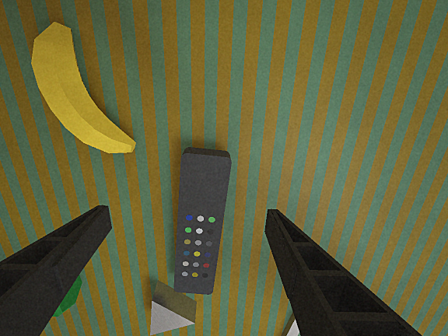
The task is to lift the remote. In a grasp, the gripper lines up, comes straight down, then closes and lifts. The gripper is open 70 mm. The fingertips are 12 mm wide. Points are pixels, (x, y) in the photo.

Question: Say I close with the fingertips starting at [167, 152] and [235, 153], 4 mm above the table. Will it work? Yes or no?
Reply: Yes
